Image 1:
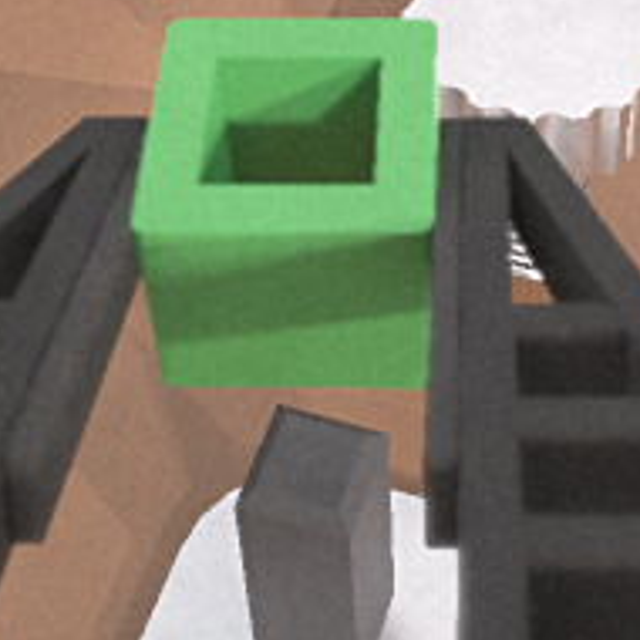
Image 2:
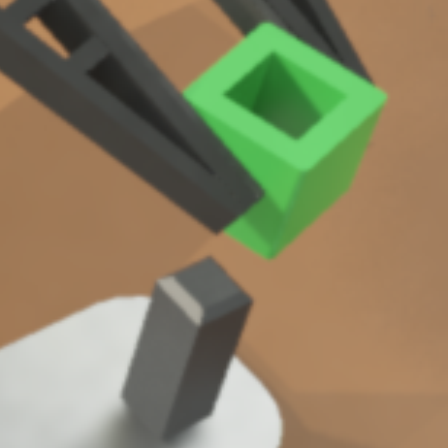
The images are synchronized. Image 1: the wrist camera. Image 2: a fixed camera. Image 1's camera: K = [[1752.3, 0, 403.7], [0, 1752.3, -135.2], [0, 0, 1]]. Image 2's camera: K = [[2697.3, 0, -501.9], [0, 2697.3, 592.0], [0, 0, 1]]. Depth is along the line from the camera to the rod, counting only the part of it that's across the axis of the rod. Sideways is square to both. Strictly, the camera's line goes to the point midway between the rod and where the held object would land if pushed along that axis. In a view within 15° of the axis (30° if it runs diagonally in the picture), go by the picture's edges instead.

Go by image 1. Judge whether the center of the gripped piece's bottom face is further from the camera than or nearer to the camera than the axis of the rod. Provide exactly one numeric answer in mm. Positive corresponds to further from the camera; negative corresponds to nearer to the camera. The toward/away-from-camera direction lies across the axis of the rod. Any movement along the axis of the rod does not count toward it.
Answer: +2
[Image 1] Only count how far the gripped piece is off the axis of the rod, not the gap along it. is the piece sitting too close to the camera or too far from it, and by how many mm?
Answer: too far from the camera, 2 mm
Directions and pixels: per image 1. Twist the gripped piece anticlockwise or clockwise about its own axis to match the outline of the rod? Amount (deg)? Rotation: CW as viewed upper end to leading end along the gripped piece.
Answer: Clockwise, 16°
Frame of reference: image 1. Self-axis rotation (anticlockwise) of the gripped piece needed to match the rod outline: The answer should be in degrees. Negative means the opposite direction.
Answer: -16
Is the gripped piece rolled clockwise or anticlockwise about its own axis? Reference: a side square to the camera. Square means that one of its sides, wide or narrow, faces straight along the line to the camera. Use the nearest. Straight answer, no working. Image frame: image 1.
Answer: Clockwise
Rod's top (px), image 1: (311, 460)
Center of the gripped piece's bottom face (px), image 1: (308, 276)
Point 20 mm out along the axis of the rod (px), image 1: (298, 313)
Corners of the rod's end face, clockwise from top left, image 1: (286, 412), (366, 434), (338, 509), (255, 486)
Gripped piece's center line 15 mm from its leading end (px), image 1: (294, 142)
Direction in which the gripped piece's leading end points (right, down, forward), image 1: [0.03, 0.78, 0.63]
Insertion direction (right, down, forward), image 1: [0.02, 0.77, 0.64]
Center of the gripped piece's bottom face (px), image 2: (251, 186)
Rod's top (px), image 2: (207, 283)
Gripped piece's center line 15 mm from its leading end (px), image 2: (280, 108)
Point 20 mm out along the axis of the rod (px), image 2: (239, 187)
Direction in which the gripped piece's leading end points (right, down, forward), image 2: [-0.03, 0.57, 0.82]
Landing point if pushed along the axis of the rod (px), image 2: (214, 293)
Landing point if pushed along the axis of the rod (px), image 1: (321, 440)
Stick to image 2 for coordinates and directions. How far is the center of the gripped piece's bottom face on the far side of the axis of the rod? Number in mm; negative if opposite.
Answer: -1
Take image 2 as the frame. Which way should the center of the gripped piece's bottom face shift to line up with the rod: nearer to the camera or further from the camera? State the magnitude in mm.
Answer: Further, 1 mm
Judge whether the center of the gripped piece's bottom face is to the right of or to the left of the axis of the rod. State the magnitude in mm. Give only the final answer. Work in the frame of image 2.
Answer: Right, 1 mm
